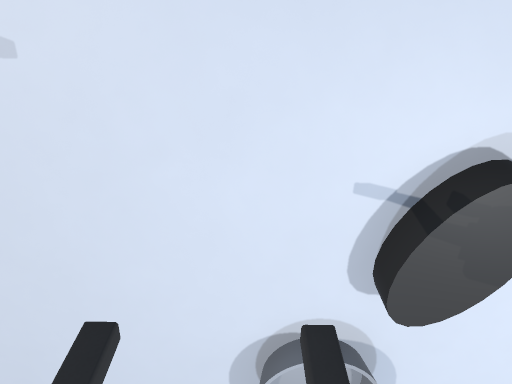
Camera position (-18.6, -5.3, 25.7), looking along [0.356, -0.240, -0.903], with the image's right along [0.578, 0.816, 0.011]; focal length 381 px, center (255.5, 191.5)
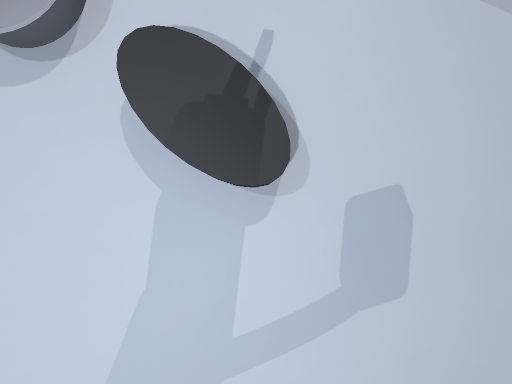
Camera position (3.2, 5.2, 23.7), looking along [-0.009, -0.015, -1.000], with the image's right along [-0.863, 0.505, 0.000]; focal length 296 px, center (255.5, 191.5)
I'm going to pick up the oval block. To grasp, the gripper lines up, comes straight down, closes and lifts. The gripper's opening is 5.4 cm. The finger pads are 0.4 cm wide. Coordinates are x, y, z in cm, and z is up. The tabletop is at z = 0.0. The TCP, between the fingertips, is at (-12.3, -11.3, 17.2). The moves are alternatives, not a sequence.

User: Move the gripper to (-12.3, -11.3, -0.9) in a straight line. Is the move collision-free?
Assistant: No

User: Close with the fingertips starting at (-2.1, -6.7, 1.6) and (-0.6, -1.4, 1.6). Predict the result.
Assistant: A finger hits the oval block on the way in.
